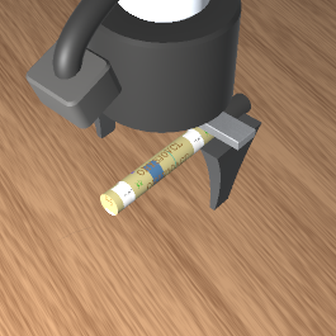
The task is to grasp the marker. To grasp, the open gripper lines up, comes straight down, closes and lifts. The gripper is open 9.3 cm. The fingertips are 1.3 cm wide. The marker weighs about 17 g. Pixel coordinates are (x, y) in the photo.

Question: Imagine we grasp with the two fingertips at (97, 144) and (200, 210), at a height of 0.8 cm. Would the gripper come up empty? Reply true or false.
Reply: false
